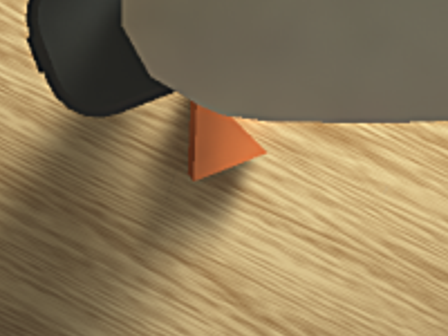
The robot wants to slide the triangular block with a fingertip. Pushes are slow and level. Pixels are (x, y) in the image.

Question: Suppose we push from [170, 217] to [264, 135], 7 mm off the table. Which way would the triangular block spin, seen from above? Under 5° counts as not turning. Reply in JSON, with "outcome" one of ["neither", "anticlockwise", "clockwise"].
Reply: {"outcome": "anticlockwise"}
